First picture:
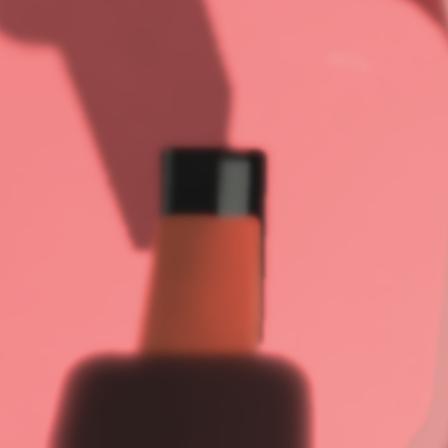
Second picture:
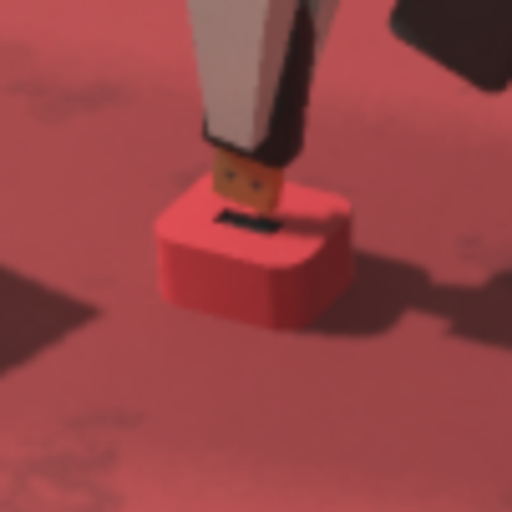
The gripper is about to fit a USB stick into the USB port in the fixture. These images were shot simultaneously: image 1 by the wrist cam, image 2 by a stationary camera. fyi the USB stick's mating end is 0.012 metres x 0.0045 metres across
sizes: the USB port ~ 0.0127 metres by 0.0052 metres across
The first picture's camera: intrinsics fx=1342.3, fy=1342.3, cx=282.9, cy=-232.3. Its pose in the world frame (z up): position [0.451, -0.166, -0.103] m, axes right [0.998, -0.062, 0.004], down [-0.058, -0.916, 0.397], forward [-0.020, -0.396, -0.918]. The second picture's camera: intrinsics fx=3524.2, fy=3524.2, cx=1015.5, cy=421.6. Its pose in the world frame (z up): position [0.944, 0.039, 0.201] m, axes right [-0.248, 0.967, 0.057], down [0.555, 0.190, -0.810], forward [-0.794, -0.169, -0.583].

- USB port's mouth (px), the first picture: x=213, y=250
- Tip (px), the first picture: x=208, y=332
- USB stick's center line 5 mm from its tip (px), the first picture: x=201, y=409
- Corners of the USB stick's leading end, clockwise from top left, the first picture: x=156, y=213, x=258, y=214, x=257, y=445, x=160, y=444
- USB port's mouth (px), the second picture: x=248, y=222
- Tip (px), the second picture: x=246, y=199
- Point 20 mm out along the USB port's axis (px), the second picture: x=240, y=128
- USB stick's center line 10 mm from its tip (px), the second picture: x=250, y=154
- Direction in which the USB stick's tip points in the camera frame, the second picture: [-0.22, 0.76, 0.61]
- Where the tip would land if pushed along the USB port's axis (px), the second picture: x=247, y=222
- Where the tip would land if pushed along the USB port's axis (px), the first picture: x=213, y=252

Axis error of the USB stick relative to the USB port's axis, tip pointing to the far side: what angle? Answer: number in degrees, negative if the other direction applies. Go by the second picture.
+5

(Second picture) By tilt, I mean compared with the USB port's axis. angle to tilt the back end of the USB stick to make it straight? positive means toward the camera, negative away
-5°

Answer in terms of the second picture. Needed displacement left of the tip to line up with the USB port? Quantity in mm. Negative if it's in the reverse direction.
-0.1

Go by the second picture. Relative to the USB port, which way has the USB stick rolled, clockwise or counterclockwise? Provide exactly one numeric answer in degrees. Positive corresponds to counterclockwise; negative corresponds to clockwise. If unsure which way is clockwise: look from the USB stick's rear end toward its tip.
+1

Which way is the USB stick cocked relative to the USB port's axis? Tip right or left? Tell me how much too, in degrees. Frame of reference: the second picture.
9 deg left

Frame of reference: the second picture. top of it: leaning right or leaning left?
right
